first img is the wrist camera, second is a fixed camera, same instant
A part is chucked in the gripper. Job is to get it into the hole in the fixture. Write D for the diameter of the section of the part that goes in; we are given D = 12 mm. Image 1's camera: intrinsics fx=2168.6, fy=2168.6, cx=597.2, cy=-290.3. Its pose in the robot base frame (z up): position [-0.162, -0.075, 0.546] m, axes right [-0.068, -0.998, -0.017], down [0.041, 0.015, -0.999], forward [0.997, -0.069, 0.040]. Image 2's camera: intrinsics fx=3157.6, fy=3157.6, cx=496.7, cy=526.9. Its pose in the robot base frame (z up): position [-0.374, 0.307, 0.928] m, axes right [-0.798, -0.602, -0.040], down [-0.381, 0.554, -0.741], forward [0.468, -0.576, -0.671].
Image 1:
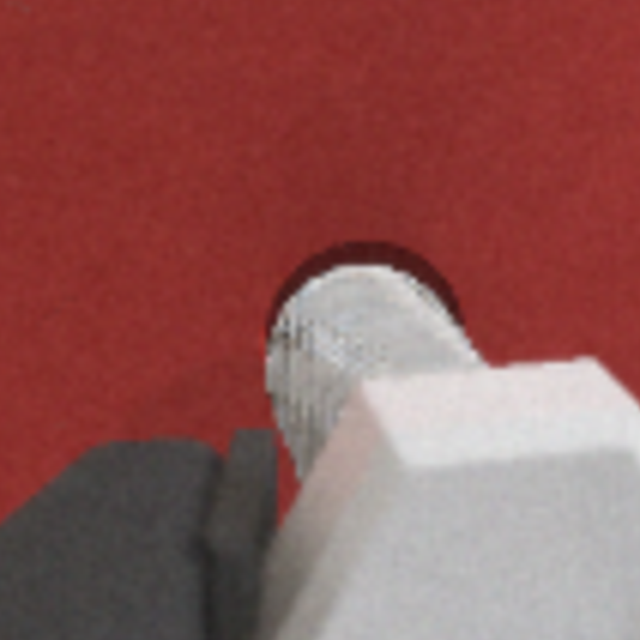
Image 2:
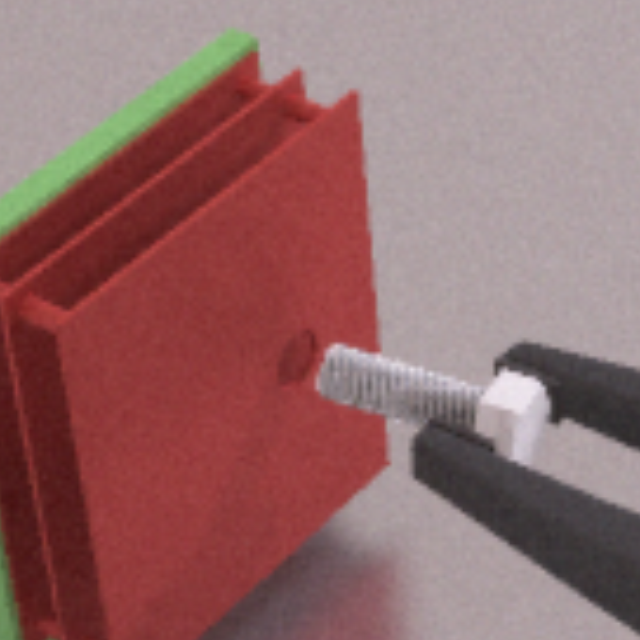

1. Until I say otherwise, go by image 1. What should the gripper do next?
Tilt the part's tail end 10° left, pivoting on its leading end. Move the part 1.2 mm down in the image. Then push it straight in.
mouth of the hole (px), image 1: (364, 341)
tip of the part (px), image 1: (359, 358)
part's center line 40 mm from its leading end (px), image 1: (491, 596)
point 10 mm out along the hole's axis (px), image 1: (361, 382)
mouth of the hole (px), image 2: (297, 359)
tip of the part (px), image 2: (330, 370)
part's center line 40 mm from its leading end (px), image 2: (502, 422)
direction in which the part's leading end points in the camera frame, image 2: [-0.90, -0.28, 0.34]
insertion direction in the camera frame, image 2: [-0.81, -0.37, 0.46]
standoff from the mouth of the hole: 9.0 mm
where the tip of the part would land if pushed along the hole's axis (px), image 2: (296, 355)
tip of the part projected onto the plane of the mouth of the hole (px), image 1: (362, 323)
